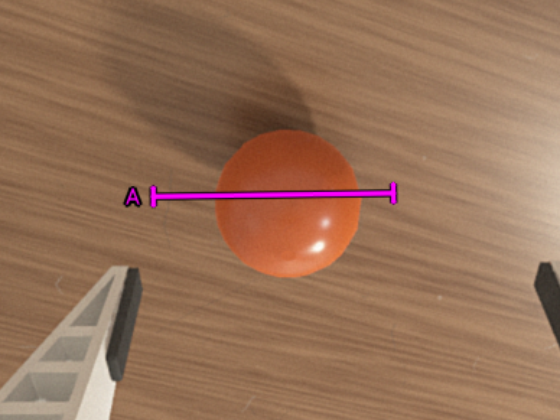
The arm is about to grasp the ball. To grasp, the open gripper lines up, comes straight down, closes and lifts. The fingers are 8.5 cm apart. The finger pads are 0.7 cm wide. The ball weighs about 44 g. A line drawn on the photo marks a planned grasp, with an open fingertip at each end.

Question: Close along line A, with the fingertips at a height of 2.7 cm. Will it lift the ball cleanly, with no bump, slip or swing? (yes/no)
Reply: yes
